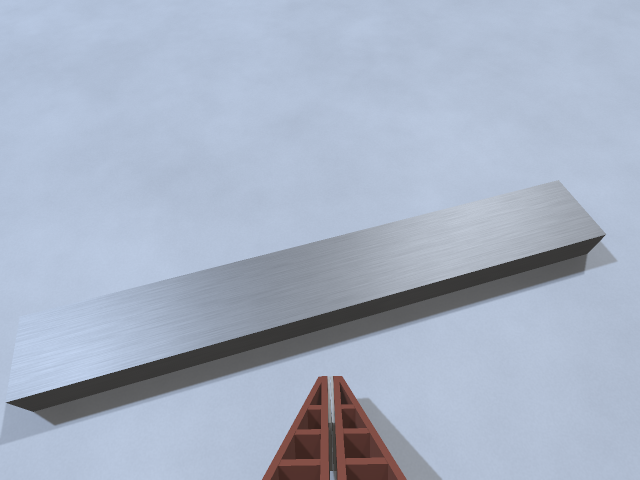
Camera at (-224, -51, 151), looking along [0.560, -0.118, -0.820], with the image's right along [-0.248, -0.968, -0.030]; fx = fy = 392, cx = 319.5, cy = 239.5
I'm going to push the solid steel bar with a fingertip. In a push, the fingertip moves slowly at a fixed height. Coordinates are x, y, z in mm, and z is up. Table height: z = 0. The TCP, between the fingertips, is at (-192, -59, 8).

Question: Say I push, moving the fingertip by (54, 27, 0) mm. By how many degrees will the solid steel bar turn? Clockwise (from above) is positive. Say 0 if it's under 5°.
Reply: 16
